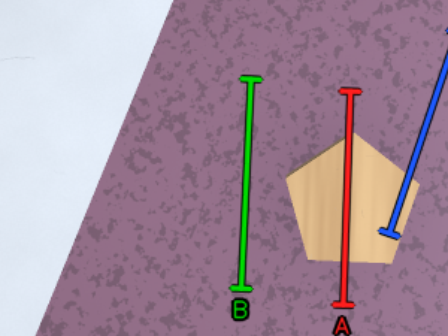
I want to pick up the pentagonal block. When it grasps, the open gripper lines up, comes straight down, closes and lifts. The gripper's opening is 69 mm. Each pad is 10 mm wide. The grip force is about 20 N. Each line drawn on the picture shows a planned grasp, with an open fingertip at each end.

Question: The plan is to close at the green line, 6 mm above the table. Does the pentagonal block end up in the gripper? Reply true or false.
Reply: false
